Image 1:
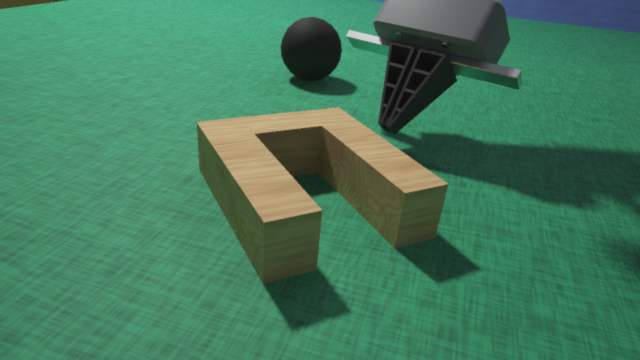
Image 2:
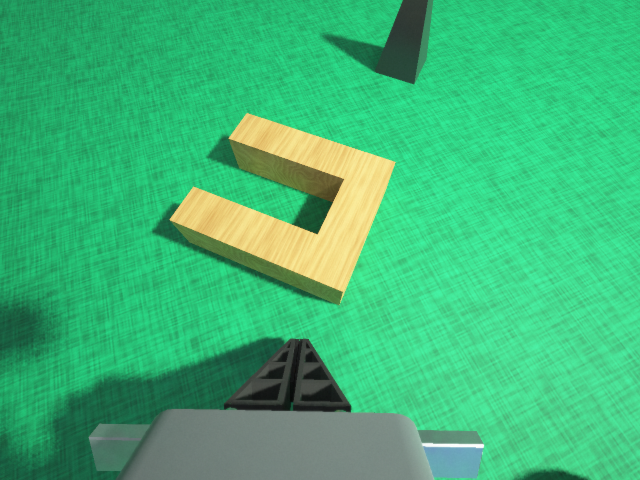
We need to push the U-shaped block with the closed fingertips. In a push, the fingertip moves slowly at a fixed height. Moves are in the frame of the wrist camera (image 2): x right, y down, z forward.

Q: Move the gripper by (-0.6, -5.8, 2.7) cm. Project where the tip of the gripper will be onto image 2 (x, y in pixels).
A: (292, 234)

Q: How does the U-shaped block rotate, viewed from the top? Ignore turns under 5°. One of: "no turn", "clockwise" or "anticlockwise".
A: no turn

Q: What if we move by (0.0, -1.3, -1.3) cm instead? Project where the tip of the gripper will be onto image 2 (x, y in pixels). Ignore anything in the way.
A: (297, 330)
